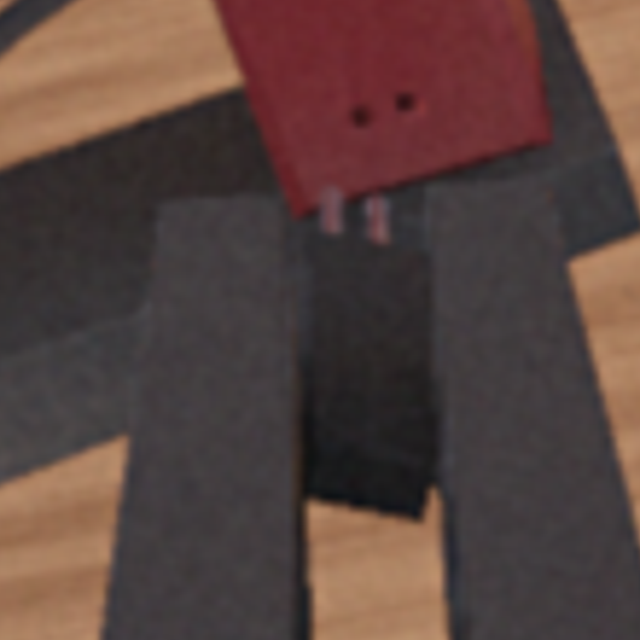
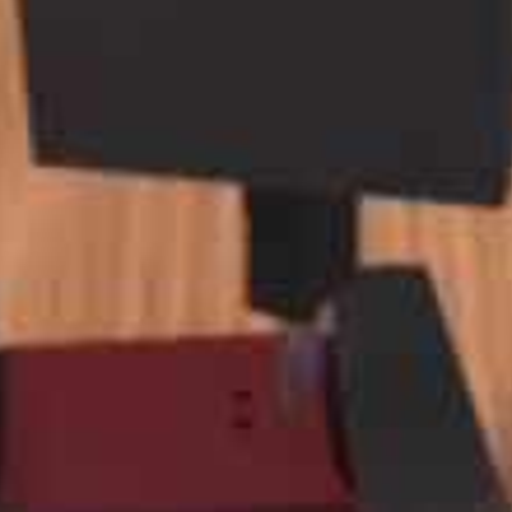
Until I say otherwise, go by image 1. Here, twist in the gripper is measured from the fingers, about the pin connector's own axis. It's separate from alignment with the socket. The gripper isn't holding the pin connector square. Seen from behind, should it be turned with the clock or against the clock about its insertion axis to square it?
It should be turned against the clock.

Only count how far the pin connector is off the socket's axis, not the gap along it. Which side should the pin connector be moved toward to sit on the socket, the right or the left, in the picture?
right

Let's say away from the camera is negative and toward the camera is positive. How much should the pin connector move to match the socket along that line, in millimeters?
+3.6 mm

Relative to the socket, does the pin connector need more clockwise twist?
No.

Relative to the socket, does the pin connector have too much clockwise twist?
Yes.
